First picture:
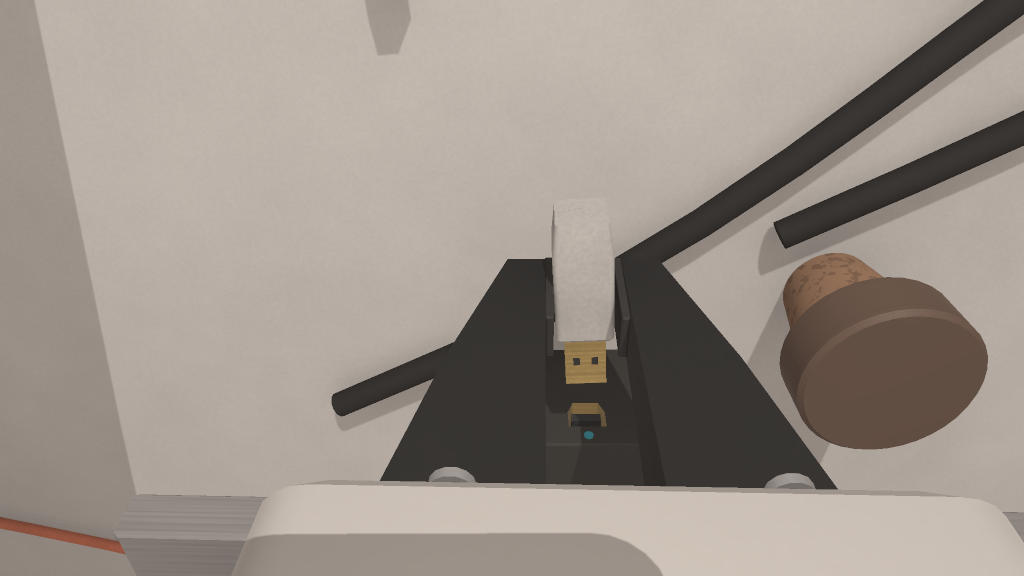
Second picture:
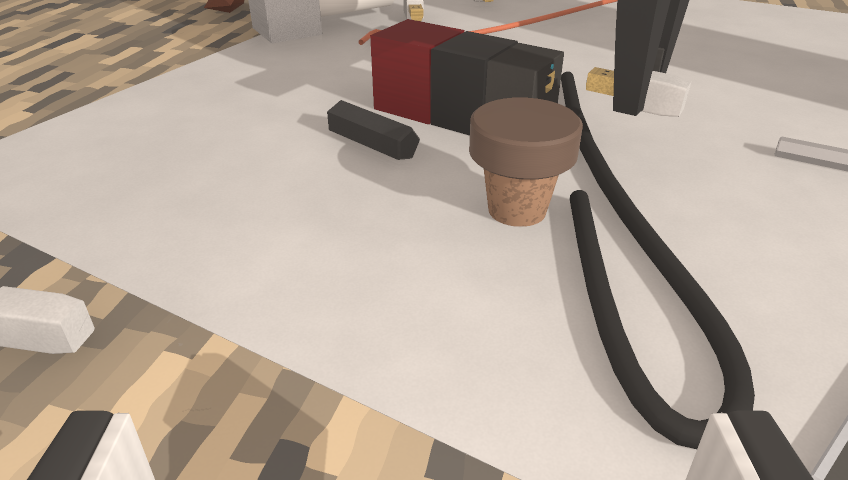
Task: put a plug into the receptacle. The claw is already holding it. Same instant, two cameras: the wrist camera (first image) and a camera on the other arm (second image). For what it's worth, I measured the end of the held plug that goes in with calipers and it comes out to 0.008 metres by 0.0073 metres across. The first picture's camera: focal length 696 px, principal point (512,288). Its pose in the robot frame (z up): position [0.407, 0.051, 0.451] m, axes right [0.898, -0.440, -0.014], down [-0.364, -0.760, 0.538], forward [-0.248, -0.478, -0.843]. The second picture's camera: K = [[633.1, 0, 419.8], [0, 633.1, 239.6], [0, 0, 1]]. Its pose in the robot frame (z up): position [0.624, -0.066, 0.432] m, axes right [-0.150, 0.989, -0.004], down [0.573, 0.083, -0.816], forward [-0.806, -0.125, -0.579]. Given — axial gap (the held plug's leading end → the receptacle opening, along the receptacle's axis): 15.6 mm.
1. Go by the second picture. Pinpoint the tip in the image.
(589,78)
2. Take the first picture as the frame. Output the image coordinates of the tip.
(585,372)
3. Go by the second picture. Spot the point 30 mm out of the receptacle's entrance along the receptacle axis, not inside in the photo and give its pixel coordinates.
(622,98)
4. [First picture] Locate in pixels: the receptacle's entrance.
(586,414)
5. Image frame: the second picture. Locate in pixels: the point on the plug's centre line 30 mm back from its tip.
(667,95)
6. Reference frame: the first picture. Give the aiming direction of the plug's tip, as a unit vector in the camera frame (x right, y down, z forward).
[0.07, 0.85, 0.52]
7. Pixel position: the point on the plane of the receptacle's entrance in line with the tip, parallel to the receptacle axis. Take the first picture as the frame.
(582,428)
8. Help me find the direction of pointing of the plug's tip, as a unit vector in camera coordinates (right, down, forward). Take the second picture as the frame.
[-0.86, -0.31, 0.40]
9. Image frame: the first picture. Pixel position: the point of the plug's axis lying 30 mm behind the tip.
(581,242)
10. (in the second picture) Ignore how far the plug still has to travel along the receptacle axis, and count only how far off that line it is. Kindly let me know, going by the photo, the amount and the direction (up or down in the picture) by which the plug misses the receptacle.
Up, 4.5 mm
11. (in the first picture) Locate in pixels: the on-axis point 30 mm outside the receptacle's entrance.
(592,302)
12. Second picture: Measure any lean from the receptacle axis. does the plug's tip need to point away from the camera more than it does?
yes
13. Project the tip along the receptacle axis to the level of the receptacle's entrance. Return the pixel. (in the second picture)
(552,70)
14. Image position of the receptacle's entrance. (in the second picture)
(549,82)
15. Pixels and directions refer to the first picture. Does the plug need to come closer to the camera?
No.
